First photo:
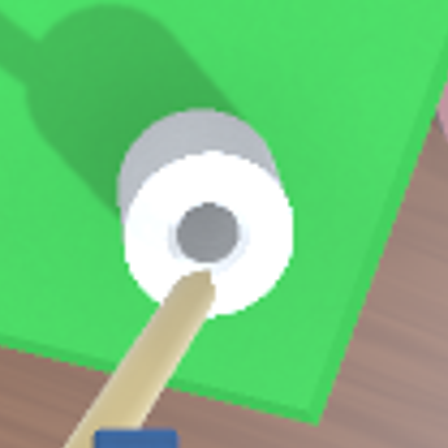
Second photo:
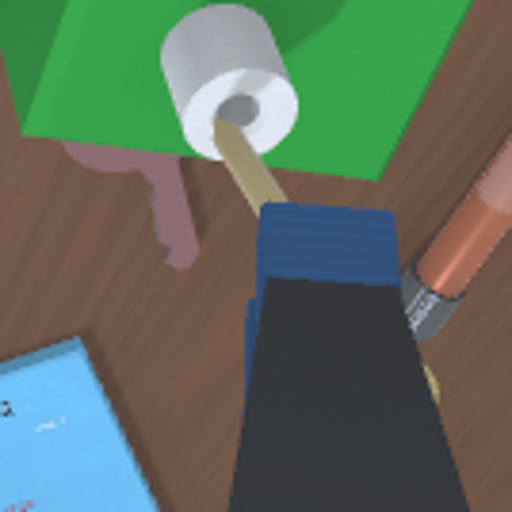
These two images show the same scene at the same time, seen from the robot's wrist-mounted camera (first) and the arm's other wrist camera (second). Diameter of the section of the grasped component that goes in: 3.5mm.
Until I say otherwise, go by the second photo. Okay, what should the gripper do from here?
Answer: Tilt the grasped component's back end 6 degrees to the left and 15 degrees away from the viewer, pivoting on its leading end. Shift the grasped component 3 mm to the right and 1 mm away from the viewer. Then push it straight in.
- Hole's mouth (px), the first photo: (208,236)
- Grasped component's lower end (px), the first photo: (208,272)
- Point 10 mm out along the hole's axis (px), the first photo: (218,280)
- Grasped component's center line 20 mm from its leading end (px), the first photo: (150,362)
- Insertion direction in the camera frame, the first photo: [0.00, -0.49, 0.87]
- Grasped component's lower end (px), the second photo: (216,119)
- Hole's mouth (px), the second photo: (240,116)
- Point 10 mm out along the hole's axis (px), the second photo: (261,172)
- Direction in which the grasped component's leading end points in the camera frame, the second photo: [-0.26, -0.49, 0.83]
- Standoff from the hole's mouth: 0 mm
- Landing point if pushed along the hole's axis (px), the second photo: (215,118)
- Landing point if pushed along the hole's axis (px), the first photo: (207,271)
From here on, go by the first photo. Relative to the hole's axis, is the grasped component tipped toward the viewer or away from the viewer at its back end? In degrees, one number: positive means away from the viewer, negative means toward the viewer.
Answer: -5
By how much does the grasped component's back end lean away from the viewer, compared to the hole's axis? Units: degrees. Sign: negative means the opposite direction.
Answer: -5
